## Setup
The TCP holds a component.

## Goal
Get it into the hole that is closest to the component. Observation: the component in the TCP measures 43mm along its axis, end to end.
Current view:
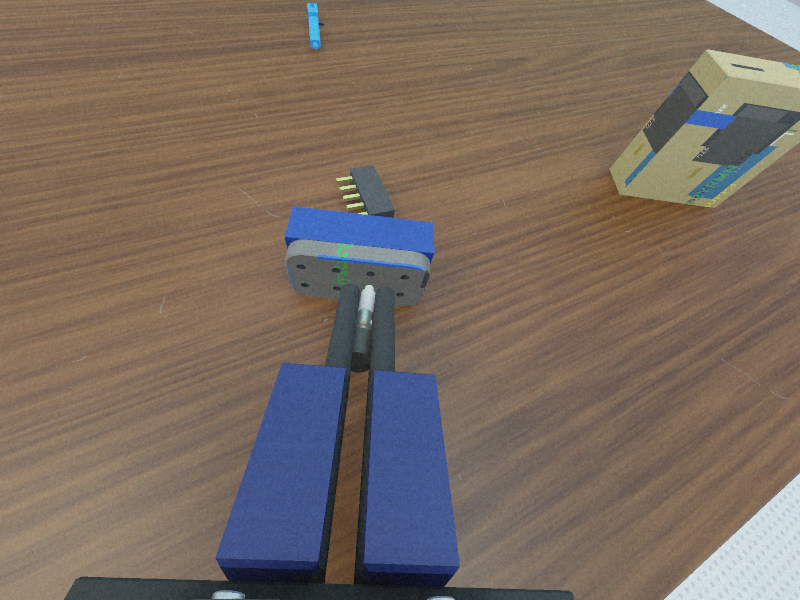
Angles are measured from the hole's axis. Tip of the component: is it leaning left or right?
Right.
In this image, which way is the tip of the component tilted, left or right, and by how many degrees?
Right, 2.3 degrees
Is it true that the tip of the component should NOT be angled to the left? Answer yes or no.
no
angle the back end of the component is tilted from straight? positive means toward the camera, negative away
+21.6°
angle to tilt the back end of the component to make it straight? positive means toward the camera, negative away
-21.6°
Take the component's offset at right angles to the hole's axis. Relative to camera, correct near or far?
Far
